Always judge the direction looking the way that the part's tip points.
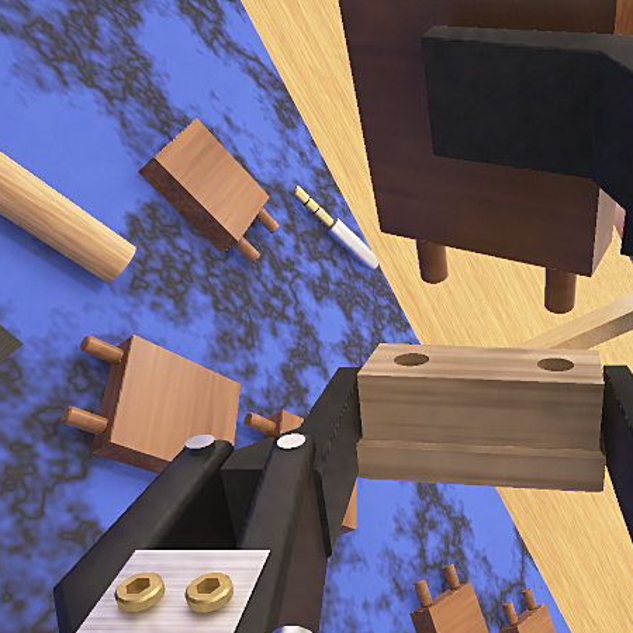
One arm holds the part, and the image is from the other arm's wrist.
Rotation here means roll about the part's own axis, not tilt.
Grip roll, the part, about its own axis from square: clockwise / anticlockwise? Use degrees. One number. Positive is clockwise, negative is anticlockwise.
6
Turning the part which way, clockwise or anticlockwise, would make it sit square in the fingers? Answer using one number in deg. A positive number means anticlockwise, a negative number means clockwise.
6
